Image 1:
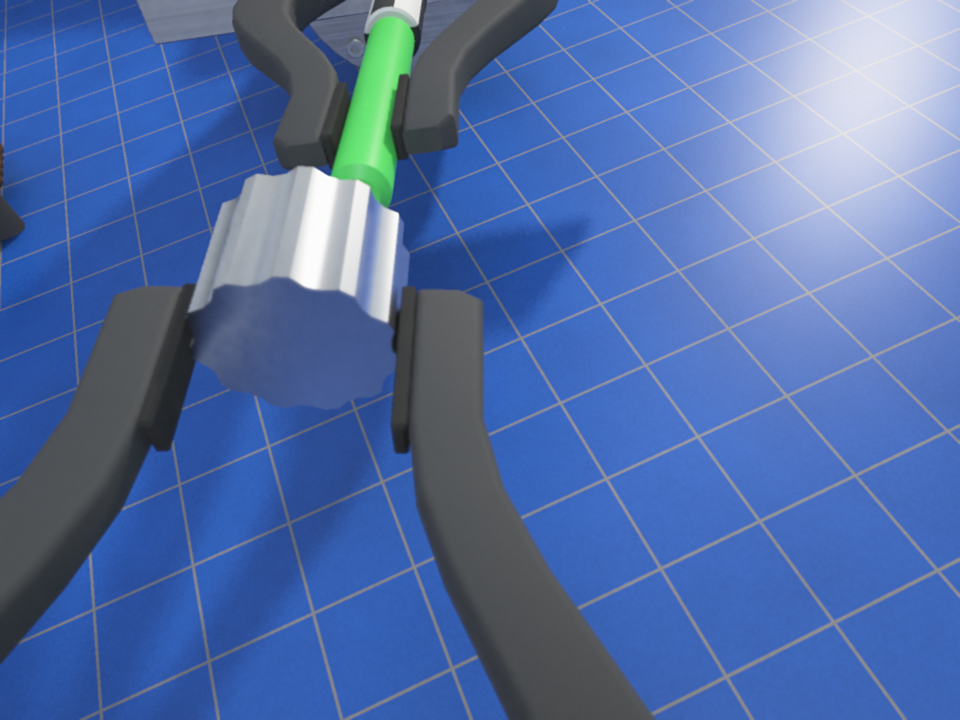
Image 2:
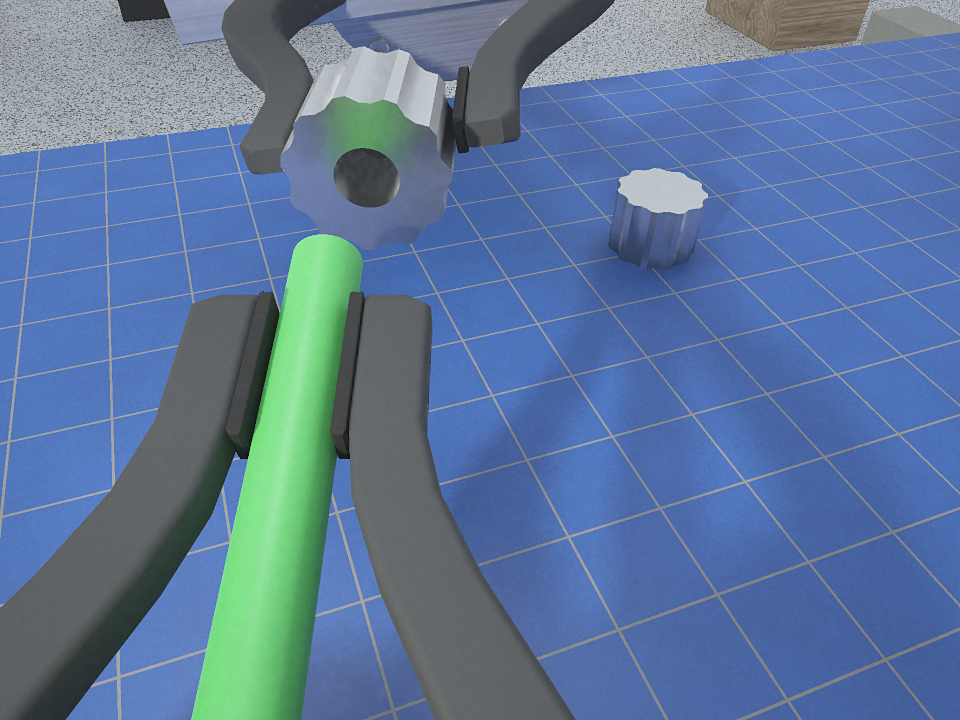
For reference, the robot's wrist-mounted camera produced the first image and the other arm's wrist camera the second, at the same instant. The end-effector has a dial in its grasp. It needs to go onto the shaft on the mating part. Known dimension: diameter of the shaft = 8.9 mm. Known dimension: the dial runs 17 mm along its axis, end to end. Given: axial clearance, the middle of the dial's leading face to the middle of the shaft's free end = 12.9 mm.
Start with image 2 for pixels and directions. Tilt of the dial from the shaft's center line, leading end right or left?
left
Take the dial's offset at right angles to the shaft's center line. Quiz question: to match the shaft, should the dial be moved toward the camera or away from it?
Away from it
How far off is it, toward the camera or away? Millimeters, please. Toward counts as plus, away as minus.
+3 mm
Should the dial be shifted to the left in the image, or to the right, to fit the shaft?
It should be shifted to the left.
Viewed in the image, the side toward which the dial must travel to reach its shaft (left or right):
Left
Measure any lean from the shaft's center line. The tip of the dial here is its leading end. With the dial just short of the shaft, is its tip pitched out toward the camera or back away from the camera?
Out toward the camera
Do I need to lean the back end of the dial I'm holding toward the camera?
Yes.
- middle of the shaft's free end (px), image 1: (359, 197)
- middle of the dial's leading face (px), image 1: (315, 243)
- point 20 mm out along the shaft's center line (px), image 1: (341, 283)
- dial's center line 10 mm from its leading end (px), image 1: (304, 302)
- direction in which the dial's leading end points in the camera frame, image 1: [0.00, -0.79, 0.61]
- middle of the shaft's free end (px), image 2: (329, 252)
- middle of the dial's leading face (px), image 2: (366, 178)
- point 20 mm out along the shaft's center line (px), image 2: (346, 156)
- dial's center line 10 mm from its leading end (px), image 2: (376, 145)
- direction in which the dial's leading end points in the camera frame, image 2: [-0.03, 0.67, -0.74]
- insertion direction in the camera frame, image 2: [0.00, 0.79, -0.62]
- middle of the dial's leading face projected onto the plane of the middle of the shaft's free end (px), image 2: (357, 242)
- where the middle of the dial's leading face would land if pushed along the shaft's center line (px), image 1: (329, 190)
